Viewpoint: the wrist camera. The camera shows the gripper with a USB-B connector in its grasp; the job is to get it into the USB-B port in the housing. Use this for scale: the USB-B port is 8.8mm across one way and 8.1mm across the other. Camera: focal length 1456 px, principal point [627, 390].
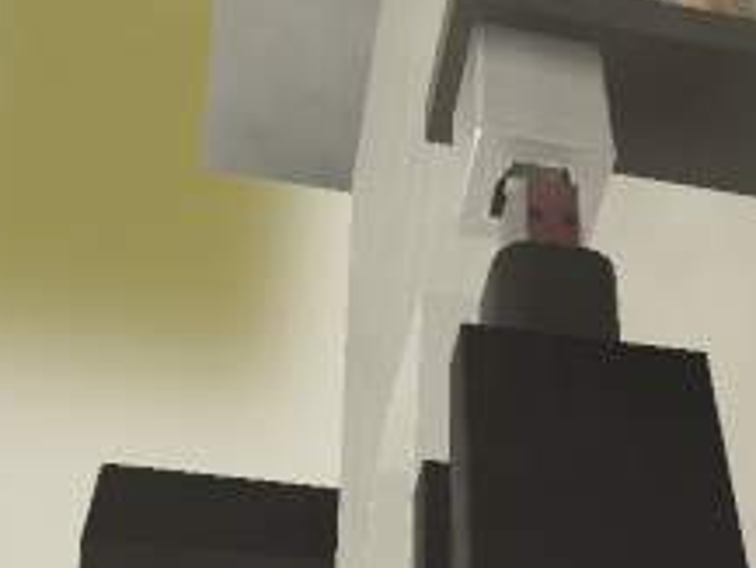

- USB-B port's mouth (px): [533, 194]
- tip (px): [543, 203]
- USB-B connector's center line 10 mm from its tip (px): [546, 271]
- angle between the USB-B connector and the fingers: 2°
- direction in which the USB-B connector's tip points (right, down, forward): [-0.06, -0.78, 0.63]
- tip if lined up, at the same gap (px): [536, 230]
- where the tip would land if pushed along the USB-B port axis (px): [540, 167]
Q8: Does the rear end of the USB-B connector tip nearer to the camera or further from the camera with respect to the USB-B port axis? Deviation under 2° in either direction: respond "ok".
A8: further
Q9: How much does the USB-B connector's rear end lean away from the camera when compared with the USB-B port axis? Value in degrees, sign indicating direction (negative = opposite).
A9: 7
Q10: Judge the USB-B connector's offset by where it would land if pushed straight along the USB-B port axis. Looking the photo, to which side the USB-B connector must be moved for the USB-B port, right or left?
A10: Left
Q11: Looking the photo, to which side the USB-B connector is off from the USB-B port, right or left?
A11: Right
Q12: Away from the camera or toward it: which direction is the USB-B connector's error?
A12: Toward the camera.
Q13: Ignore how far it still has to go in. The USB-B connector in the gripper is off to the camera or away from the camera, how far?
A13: To the camera, 3.6 mm.
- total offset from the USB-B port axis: 0.0037 m
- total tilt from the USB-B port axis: 7°
